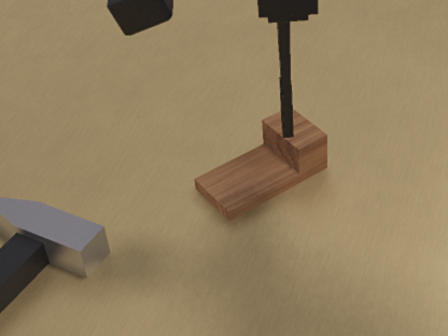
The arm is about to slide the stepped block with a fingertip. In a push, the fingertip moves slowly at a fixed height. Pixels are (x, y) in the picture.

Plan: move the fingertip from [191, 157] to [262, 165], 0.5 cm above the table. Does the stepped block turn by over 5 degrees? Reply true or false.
true
